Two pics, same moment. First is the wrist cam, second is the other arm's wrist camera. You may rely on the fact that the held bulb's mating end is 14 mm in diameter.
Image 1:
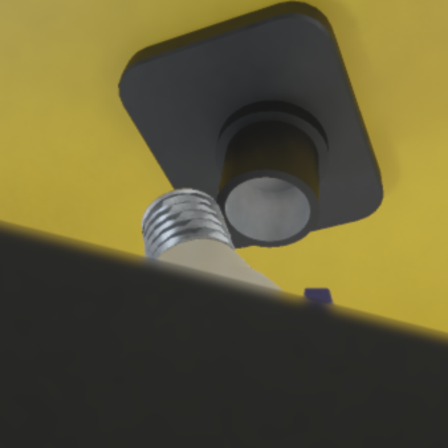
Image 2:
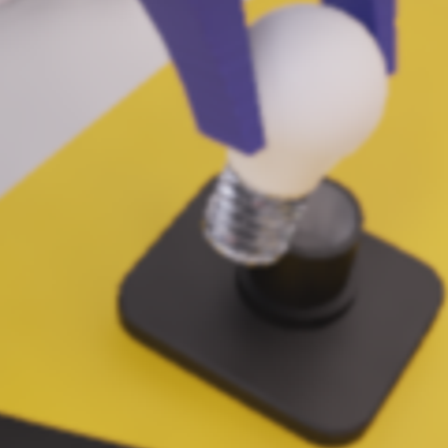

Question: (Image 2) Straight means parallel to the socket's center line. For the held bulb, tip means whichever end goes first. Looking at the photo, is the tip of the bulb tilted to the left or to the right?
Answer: To the left.
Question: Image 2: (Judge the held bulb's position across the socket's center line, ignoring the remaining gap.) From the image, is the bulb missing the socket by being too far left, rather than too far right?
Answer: Yes
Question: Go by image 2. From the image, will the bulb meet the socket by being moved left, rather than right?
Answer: No
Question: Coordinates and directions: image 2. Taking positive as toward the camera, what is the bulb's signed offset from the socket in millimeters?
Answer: +11 mm
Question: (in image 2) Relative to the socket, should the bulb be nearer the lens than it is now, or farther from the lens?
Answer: Farther
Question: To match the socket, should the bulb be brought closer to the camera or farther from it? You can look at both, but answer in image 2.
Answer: Farther
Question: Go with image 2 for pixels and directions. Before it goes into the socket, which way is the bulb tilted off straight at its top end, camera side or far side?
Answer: Far side
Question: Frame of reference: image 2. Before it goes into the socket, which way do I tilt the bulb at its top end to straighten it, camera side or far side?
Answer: Camera side
